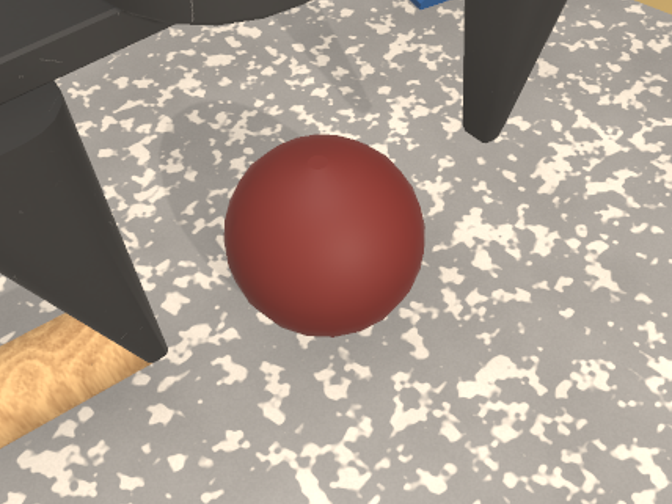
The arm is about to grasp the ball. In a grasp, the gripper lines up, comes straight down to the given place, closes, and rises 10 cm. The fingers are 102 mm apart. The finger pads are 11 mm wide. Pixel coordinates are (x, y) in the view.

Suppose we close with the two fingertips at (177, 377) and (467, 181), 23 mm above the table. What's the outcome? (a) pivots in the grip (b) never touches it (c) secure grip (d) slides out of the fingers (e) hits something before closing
c
